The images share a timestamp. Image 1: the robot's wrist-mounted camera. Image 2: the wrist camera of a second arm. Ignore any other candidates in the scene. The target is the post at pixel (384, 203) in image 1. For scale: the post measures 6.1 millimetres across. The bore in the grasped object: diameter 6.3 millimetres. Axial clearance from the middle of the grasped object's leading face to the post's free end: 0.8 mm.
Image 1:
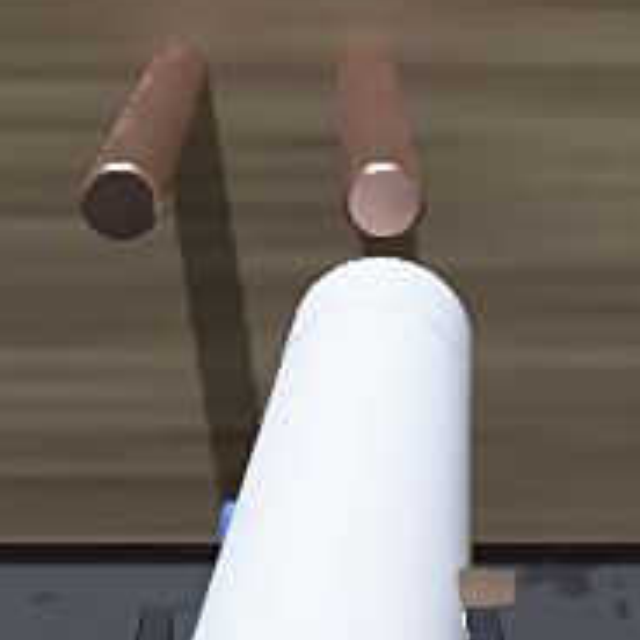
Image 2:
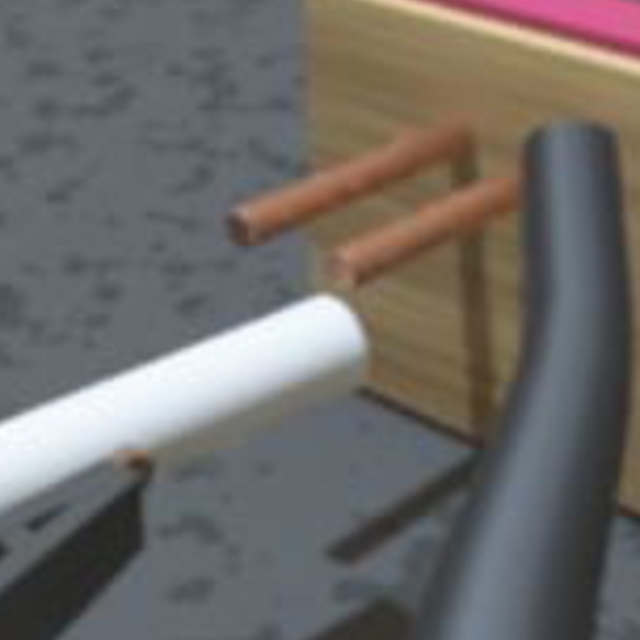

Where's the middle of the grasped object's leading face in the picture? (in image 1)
(381, 342)
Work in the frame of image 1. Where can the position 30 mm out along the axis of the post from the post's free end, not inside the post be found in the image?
(406, 357)
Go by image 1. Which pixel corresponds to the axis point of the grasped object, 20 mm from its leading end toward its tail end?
(363, 457)
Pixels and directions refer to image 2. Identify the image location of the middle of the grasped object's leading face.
(336, 344)
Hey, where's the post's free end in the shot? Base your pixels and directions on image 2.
(340, 272)
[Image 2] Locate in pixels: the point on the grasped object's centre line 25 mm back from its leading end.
(188, 407)
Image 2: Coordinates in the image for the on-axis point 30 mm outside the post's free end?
(171, 353)
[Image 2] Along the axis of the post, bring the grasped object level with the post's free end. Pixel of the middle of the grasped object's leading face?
(340, 342)
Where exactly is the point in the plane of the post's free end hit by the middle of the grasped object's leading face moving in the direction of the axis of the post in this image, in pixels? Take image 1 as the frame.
(381, 338)
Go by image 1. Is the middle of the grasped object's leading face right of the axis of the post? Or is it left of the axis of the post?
Left
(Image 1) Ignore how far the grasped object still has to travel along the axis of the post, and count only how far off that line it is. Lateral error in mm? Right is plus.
-1 mm
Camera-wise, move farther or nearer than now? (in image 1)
Nearer
